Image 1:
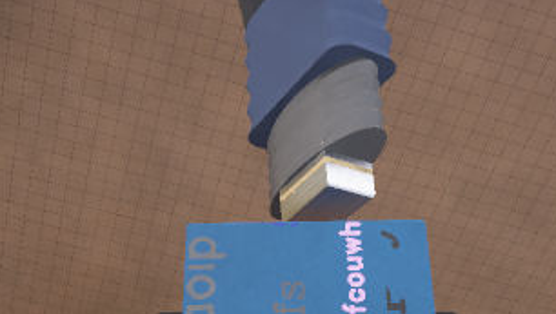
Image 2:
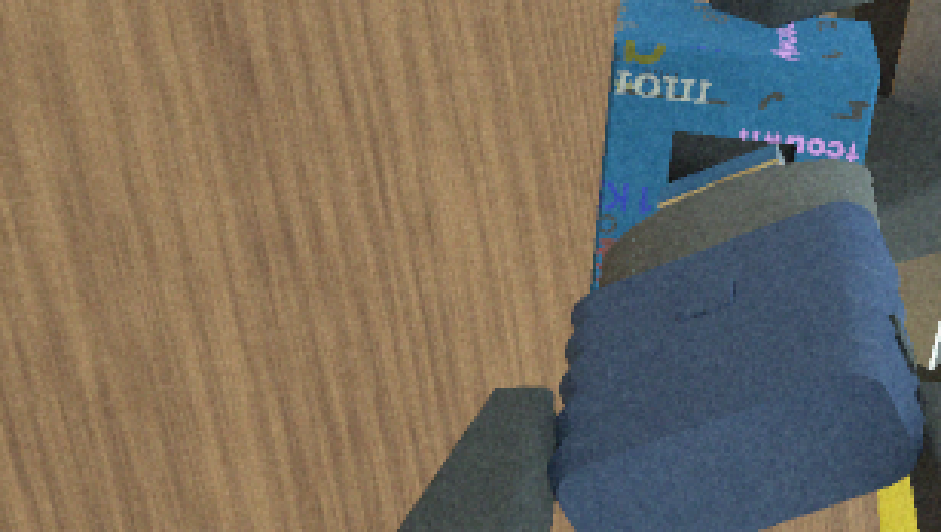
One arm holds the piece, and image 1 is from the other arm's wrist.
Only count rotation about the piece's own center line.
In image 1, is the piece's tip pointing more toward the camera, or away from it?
toward
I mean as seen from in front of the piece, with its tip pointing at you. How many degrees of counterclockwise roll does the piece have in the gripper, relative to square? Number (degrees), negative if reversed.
-23
